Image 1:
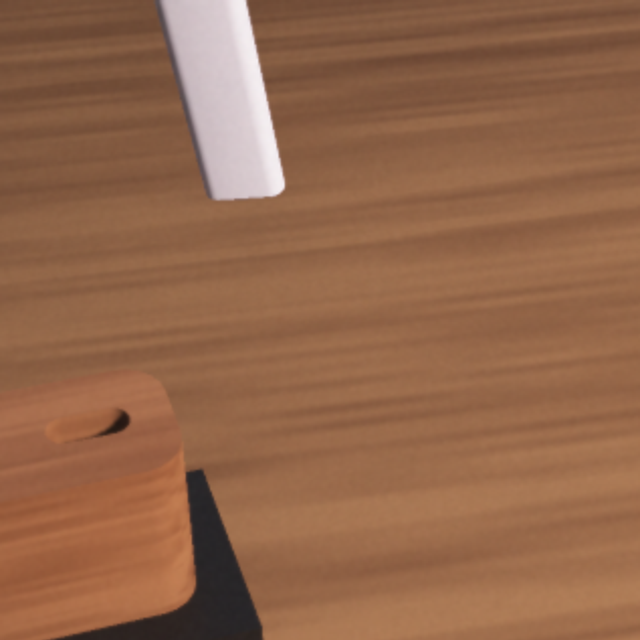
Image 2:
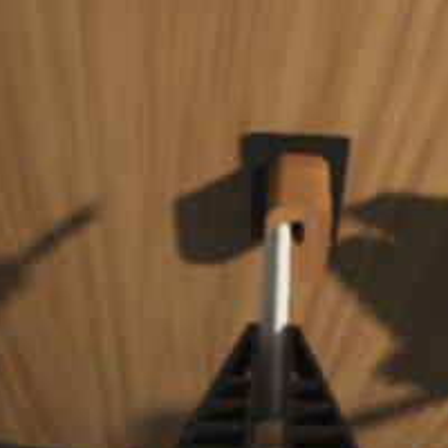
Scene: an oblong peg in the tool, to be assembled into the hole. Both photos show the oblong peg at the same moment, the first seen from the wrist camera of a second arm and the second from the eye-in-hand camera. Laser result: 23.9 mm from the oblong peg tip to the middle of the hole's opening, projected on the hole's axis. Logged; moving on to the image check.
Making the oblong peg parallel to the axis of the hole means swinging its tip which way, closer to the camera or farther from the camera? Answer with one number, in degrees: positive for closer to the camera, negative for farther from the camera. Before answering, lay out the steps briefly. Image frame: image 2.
If it were straight, the oblong peg would be seen about 44° from end-on
It's seen about 54° from end-on
Its tail end leans 54 - 44 = 10° farther from the camera, so its tip points closer to the camera
Answer: -10
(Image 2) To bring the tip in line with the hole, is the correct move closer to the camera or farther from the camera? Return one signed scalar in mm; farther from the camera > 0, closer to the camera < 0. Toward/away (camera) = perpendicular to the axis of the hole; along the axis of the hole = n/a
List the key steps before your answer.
Image 2: tip at (276, 233), hole at (296, 233)
Image 1: tip at (245, 192), hole at (87, 425)
Let g be the gap along the axis, d the offset away from image 2's camera, and s the offset to the right in image 2
s ≈ -5.3 mm
In image 2 it looks 0.0 mm out along the axis: 0.69 g + 0.72 d + 0.02 s = 0.0
In image 1 it looks 22.0 mm across the axis (right is positive): -0.99 d + 0.12 s = 22.0
Solving: g = 24.0 mm, d = -22.9 mm
Answer: +22.9
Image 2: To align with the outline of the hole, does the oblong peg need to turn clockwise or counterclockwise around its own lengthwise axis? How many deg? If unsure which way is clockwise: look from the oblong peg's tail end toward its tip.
24° counterclockwise
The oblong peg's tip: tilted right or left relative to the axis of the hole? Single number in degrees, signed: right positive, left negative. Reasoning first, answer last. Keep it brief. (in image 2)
Tip at (276, 233)
30 mm back along its center line: (272, 345)
If it were straight, that would be at (272, 332)
The difference has a component of 0.2 px left
At about 4.65 px/mm, that's 0.2 / 4.65 = 0.0 mm
Its tail end leans asin(0.0 / 30) = 0° that way
Answer: 0
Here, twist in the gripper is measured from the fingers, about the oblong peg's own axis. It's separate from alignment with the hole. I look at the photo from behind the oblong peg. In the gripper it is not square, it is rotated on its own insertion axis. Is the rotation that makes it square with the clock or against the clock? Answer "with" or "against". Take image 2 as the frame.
against
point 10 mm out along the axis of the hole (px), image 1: (77, 359)
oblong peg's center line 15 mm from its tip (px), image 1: (216, 70)
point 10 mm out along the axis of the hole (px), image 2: (296, 257)
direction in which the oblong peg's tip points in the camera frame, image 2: [0.04, -0.90, 0.43]
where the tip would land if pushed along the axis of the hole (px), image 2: (279, 173)
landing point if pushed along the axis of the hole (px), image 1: (253, 360)
